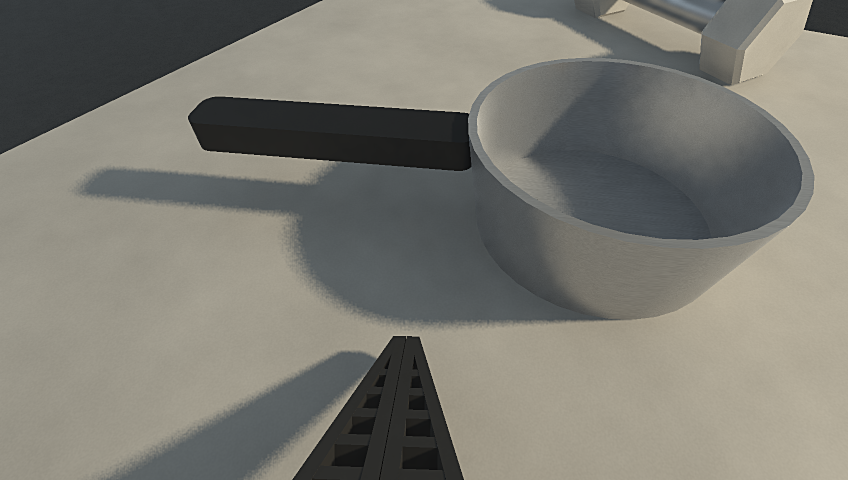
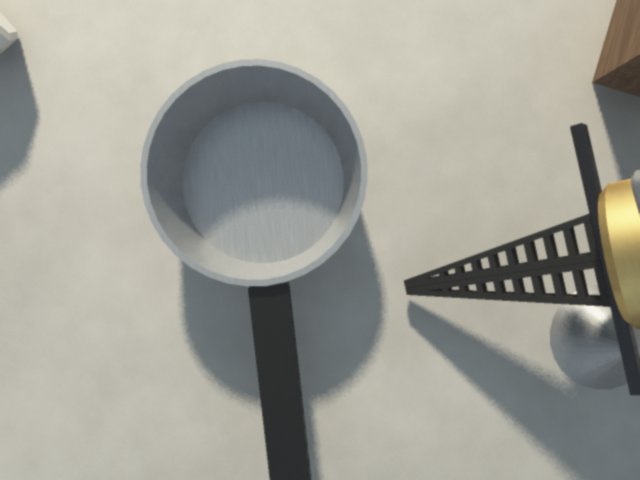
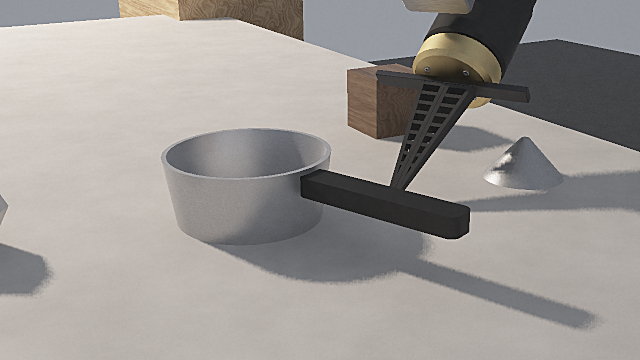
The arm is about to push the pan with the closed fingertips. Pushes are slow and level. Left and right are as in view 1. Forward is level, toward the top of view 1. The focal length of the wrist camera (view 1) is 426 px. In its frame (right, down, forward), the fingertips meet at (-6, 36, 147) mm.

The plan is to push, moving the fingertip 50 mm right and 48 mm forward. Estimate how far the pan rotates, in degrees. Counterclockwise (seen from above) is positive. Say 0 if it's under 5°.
0

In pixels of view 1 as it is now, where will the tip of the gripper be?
(529, 239)

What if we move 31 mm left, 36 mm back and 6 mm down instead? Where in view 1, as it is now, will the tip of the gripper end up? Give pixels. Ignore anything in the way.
(300, 461)

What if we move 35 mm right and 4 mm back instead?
(510, 353)

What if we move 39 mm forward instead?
(409, 257)

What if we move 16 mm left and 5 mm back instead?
(358, 356)
